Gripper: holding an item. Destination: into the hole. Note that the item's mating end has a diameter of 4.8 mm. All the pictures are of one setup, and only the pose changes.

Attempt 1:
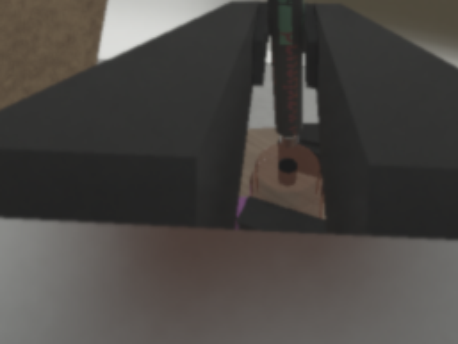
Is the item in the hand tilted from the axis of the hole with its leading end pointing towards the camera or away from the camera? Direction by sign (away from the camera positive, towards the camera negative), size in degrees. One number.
0

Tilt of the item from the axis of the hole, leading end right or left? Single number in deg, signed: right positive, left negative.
3

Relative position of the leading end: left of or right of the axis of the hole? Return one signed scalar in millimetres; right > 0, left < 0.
0

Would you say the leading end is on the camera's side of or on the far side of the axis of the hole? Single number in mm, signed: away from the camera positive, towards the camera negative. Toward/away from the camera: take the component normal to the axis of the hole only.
-1

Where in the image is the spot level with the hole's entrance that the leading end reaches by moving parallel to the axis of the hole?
(288, 168)

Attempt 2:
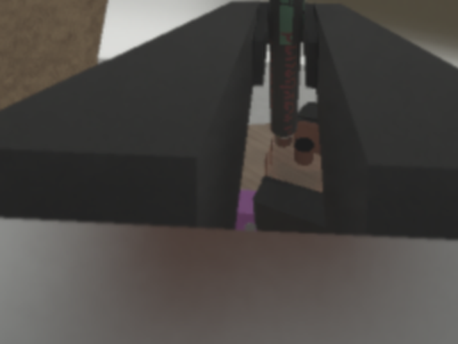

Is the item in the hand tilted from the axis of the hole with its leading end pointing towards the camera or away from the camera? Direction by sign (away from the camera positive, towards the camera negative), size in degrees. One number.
0

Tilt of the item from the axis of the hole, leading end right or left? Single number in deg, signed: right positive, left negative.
0

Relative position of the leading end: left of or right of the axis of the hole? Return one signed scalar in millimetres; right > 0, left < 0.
-6

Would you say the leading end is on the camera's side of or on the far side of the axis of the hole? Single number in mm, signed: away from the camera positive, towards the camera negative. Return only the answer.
1

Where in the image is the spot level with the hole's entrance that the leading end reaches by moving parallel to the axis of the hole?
(283, 141)

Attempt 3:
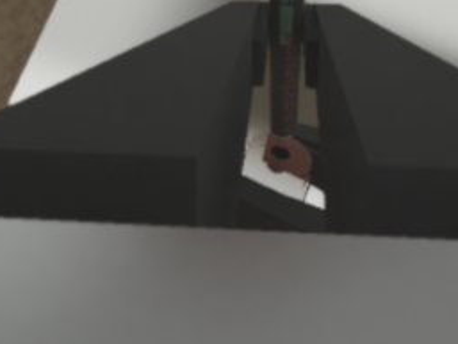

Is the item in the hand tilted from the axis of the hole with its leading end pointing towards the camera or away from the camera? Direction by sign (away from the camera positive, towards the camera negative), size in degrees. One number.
11

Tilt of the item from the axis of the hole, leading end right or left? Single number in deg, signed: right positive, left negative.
12

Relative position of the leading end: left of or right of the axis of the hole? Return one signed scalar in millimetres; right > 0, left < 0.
0

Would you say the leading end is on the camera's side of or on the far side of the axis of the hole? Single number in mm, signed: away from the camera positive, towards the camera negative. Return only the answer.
-1

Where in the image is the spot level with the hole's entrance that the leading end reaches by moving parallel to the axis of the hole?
(278, 154)

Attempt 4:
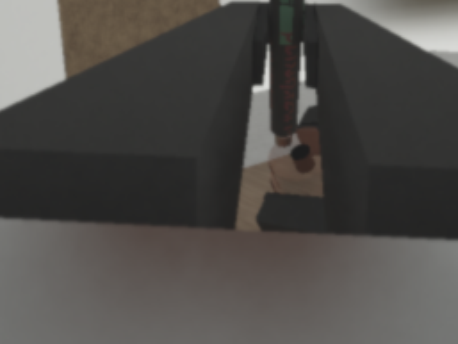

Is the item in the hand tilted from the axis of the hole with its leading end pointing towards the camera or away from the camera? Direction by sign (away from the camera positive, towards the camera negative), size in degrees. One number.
6

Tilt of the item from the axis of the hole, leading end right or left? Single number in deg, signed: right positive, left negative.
-18

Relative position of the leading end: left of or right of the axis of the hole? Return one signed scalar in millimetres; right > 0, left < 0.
-3

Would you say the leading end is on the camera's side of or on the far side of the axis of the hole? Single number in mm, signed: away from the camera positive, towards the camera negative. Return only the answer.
5

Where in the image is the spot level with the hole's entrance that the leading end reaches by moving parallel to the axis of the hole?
(284, 144)
